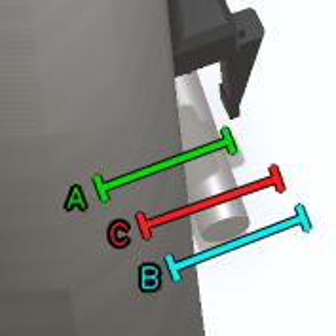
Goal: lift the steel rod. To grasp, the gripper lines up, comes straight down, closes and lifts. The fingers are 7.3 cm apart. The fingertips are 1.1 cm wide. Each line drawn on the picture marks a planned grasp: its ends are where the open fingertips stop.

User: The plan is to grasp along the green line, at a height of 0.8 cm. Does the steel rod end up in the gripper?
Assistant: Yes
